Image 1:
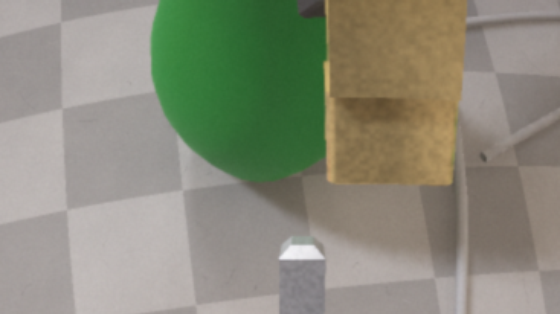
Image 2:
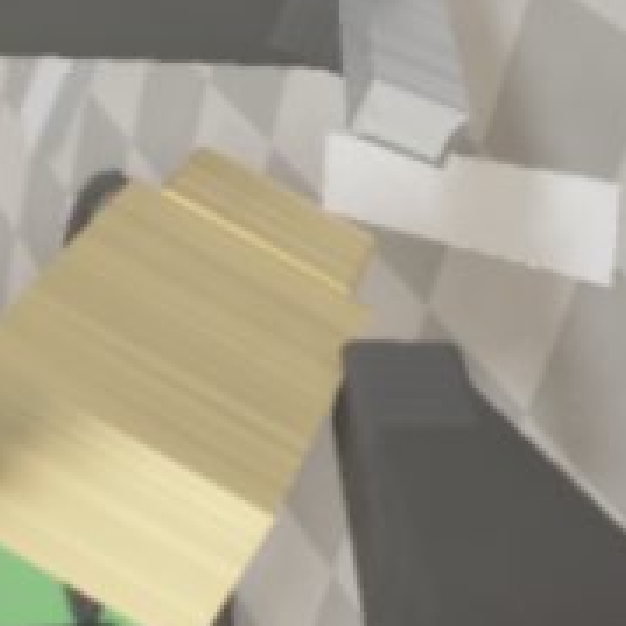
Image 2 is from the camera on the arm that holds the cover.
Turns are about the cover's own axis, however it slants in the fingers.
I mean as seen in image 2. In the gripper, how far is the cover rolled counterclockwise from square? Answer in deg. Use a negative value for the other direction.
-21
